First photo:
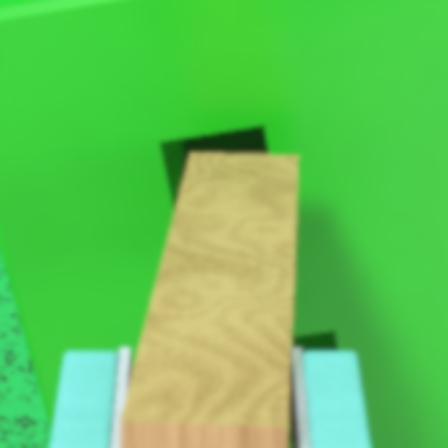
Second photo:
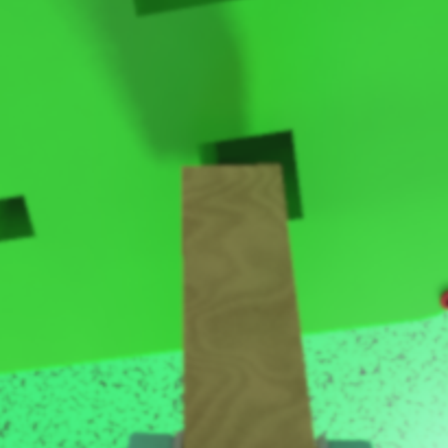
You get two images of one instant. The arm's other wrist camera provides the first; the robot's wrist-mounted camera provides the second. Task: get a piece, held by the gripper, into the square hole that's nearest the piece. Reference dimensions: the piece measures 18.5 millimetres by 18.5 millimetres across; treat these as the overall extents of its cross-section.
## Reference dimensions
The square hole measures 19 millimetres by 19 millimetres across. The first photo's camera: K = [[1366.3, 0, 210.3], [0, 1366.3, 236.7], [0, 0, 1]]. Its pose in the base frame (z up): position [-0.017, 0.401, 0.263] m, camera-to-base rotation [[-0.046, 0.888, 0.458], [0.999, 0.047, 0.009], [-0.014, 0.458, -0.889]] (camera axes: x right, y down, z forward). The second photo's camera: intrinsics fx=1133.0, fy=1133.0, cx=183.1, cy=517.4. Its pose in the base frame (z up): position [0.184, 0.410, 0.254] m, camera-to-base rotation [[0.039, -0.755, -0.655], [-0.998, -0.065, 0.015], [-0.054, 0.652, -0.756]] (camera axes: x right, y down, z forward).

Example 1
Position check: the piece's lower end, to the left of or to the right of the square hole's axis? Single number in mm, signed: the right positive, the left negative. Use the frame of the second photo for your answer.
-4

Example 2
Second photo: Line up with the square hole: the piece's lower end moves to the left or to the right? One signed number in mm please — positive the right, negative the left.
4

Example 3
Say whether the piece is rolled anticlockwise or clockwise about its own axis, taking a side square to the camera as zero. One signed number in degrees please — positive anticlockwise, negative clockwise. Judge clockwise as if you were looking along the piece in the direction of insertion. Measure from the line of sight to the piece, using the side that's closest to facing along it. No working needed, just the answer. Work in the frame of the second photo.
-4

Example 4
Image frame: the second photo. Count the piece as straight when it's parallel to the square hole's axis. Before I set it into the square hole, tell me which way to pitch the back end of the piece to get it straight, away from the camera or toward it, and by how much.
Toward the camera by 5°

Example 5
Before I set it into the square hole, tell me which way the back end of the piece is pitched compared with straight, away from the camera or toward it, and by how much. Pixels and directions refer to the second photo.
Away from the camera by 5°

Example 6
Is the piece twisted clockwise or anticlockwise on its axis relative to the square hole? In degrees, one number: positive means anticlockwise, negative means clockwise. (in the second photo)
-10

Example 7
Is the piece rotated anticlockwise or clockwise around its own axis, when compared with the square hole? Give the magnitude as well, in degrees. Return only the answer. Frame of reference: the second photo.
10° clockwise
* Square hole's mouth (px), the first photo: [220, 181]
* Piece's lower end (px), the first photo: [243, 204]
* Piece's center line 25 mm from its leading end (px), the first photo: [235, 261]
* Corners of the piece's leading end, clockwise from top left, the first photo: [190, 152], [298, 155], [295, 255], [190, 251]
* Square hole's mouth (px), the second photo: [251, 182]
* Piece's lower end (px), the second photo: [229, 209]
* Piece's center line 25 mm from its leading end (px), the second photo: [234, 283]
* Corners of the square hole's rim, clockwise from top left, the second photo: [196, 144], [292, 128], [304, 218], [212, 232]
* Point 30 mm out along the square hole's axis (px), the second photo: [249, 253]
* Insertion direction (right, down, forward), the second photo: [0.05, -0.65, 0.76]
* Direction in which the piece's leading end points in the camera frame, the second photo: [0.00, -0.71, 0.70]
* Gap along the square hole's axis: 11 mm
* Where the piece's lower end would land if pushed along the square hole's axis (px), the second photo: [230, 185]
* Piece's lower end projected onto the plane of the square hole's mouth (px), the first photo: [243, 177]

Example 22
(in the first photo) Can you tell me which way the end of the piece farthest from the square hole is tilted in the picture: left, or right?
Left
